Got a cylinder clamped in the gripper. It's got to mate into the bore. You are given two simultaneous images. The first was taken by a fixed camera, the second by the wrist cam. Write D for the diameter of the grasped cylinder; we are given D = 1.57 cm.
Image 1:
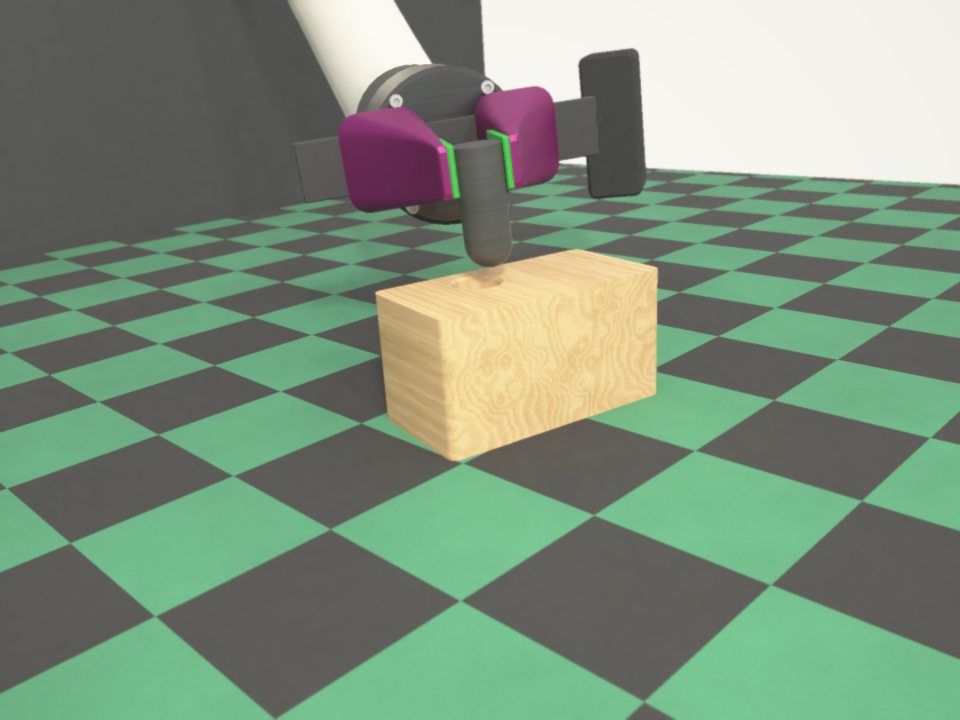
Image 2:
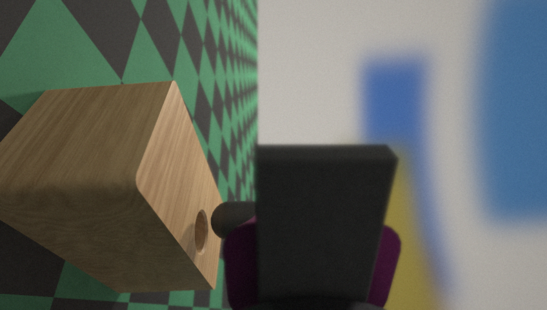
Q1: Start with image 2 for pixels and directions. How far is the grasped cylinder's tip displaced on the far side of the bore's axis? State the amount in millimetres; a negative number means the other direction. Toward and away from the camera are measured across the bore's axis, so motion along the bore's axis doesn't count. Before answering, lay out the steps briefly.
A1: Image 2: tip at x=211, y=220, bore at x=201, y=231
Image 1: tip at x=491, y=266, bore at x=475, y=282
Let g be the gap along the axis, d the offset away from image 2's camera, and s the offset downward in image 2
s ≈ -4.3 mm
In image 2 it looks 3.6 mm out along the axis: 0.96 g + 0.3 d + 0.01 s = 3.6
In image 1 it looks 4.9 mm out along the axis: 0.97 g - 0.22 d + 0.12 s = 4.9
Solving: g = 4.8 mm, d = -3.3 mm
So: -3.3
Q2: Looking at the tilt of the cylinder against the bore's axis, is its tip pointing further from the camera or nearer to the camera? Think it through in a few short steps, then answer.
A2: If it were straight, the cylinder would be seen about 75° from end-on
It's seen about 78° from end-on
Its tail end leans 78 - 75 = 3° further from the camera, so its tip points nearer to the camera
So: nearer
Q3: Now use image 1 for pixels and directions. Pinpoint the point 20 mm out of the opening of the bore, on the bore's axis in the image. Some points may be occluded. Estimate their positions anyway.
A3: x=472, y=222
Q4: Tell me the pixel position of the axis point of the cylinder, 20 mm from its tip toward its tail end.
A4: x=483, y=206
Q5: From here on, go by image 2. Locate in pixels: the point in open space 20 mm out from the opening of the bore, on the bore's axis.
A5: x=250, y=229
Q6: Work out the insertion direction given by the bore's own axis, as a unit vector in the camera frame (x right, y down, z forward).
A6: [-1.00, 0.06, 0.05]
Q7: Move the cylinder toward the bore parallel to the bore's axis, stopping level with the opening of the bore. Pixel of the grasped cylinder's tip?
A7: x=199, y=221
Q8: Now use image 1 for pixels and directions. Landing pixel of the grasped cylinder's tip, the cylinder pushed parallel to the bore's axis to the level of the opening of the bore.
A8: x=492, y=280
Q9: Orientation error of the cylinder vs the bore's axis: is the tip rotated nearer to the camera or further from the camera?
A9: further
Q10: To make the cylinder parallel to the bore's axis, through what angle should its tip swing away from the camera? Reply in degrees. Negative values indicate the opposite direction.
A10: -2
